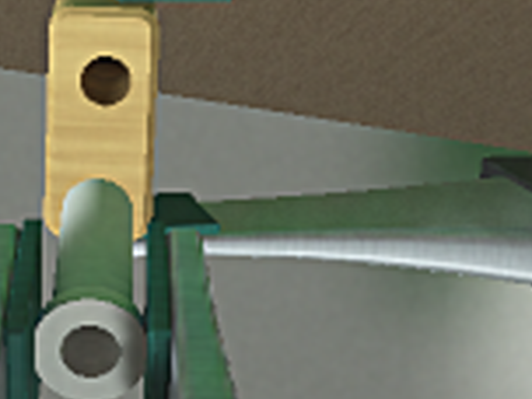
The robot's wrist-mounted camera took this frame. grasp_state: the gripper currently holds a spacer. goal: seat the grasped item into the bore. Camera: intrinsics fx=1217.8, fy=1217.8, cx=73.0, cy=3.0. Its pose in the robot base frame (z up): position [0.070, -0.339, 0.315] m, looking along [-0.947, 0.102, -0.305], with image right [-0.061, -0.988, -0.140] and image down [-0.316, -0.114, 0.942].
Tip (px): (97, 210)
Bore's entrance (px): (105, 81)
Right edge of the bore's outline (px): (131, 81)
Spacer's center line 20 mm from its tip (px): (91, 325)
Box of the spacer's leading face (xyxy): [62, 178, 133, 242]
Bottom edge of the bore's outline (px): (105, 106)
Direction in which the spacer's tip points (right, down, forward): [0.04, -0.30, 0.95]
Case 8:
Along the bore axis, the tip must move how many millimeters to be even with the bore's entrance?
Hard to tell from nearly end-on: about 45 to 63 mm. A side view would settle it.
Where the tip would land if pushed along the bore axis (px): (104, 81)
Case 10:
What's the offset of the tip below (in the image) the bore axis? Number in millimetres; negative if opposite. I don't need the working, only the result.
0.1
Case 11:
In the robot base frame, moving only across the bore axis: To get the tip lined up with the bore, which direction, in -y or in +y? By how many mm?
-y, 0.1 mm
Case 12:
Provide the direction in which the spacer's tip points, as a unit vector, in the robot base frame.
[-0.81, 0.09, -0.58]
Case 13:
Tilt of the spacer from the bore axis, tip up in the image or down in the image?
Up
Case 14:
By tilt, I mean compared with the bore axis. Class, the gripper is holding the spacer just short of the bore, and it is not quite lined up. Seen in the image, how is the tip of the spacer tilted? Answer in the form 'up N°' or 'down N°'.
up 7°
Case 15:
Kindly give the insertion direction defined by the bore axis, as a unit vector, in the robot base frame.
[-0.88, 0.08, -0.47]
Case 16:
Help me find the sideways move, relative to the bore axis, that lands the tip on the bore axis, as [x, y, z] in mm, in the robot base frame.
[0.0, -0.1, -0.1]
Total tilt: 7°
